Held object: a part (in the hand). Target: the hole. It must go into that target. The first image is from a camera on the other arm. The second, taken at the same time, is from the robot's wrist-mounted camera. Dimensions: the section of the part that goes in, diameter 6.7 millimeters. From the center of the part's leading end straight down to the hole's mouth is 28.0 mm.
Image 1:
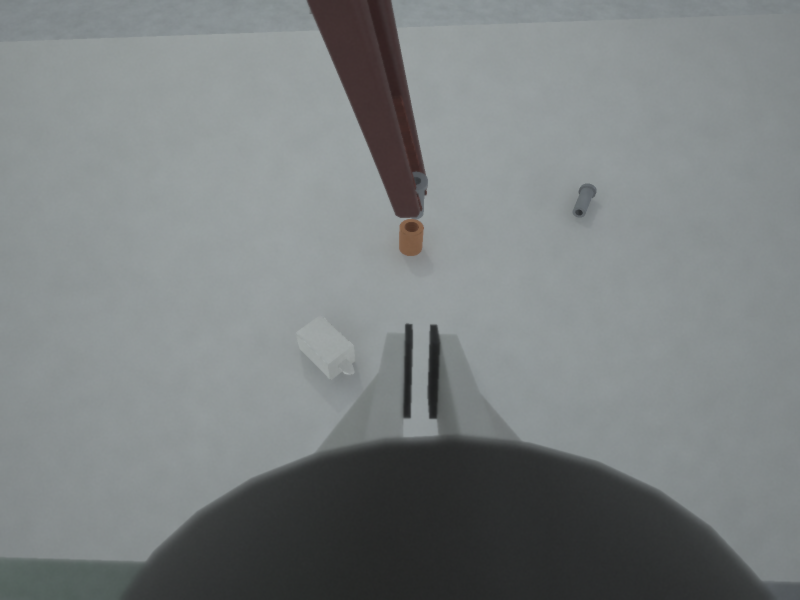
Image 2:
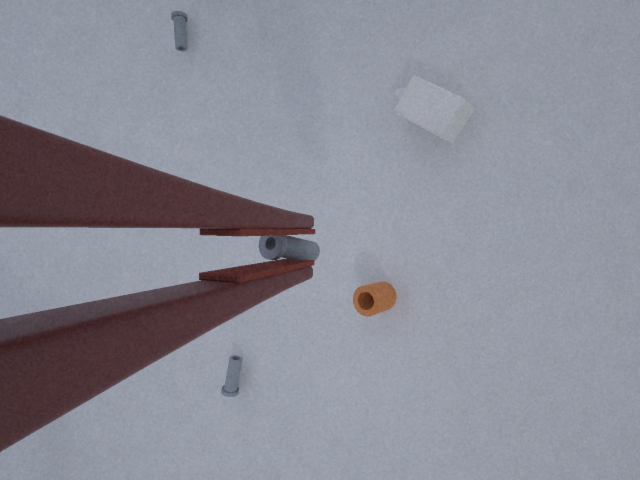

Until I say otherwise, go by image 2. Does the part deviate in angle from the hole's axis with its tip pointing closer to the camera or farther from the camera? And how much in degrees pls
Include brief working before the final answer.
Tip at (311, 251)
10 mm back along its center line: (291, 247)
If it were straight, that would be at (291, 253)
The difference has a component of 1.0 px closer to the camera
At about 2.58 px/mm, that's 1.0 / 2.58 = 0.4 mm
Its rear end leans asin(0.4 / 10) = 2° that way, so its tip points farther from the camera
So: 2° farther
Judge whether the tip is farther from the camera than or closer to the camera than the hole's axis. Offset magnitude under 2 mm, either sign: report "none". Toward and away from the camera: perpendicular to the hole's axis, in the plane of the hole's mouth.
none
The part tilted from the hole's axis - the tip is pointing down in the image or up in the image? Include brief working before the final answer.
Tip at (311, 251)
10 mm back along its center line: (291, 247)
If it were straight, that would be at (291, 253)
The difference has a component of 5.1 px up in the image
At about 3.32 px/mm, that's 5.1 / 3.32 = 1.5 mm
Its rear end leans asin(1.5 / 10) = 9° that way, so its tip points down in the image
So: down
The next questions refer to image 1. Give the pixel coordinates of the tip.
(415, 212)
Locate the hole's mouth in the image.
(411, 226)
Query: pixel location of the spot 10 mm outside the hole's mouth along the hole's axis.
(412, 211)
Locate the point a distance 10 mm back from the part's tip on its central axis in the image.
(415, 197)
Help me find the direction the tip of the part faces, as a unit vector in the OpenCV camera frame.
[0.02, 0.47, 0.88]
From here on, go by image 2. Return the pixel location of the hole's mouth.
(365, 300)
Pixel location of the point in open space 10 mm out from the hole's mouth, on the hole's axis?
(351, 305)
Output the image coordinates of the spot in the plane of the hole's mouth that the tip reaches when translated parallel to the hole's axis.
(355, 248)
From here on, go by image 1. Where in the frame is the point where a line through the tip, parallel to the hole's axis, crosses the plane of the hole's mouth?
(412, 258)
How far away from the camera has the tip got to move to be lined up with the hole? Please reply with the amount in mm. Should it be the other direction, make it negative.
+19.8
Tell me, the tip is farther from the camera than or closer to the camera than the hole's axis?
closer
